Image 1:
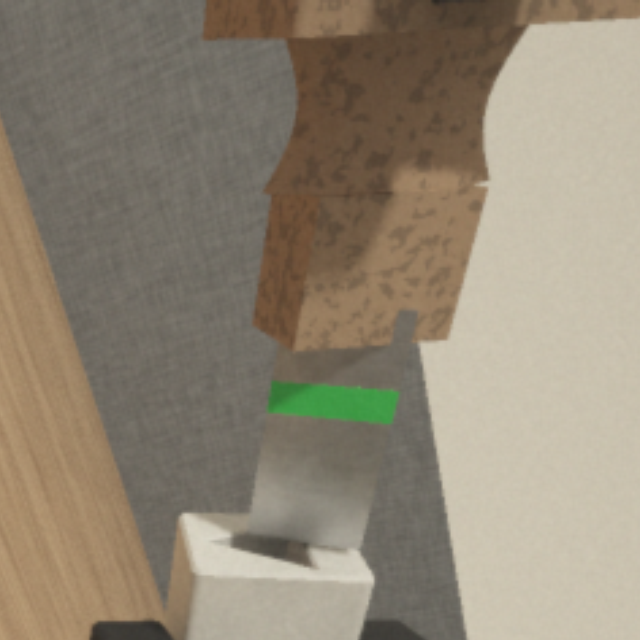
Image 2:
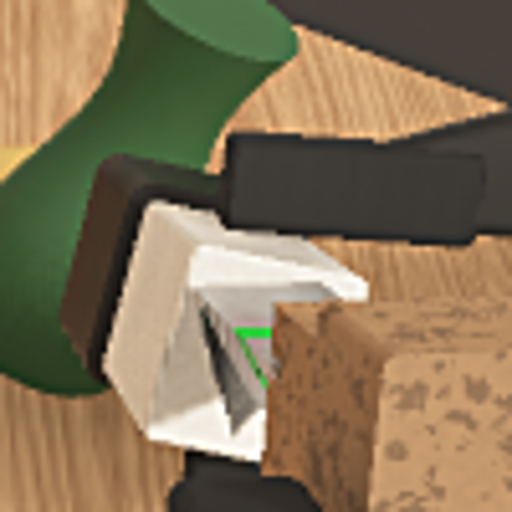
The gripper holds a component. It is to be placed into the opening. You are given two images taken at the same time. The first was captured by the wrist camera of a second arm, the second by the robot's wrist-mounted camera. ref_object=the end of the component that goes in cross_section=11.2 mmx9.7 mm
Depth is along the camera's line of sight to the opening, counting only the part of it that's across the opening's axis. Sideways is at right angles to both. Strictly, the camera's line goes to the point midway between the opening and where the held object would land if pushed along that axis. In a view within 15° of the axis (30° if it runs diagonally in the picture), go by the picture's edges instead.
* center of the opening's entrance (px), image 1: [270, 542]
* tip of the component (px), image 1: [305, 530]
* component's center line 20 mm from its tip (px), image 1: [344, 341]
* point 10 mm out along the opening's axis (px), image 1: [287, 452]
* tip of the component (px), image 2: [251, 319]
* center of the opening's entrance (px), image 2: [254, 361]
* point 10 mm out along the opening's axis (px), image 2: [284, 393]
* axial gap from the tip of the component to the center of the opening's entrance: 0.9 mm
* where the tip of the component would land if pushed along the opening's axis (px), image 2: [249, 316]
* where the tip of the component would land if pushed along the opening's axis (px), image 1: [303, 537]
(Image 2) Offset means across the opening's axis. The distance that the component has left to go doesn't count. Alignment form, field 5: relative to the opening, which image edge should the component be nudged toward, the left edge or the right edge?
Right edge
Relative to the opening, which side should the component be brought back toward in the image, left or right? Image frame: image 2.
Right
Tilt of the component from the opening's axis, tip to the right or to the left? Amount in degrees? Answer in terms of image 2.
2 degrees left
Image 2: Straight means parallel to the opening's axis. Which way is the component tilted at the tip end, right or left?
Left
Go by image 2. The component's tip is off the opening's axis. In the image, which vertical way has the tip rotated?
Up
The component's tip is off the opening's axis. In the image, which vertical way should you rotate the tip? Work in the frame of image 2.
Down
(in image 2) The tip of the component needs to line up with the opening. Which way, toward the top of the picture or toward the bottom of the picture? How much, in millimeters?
4.0 mm down
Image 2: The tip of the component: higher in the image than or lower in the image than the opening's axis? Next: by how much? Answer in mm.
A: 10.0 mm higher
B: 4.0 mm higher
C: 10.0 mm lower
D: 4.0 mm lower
B
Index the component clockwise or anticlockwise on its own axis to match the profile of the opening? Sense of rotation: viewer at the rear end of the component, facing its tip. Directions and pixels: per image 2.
clockwise
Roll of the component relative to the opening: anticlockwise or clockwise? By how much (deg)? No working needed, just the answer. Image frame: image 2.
13 degrees anticlockwise
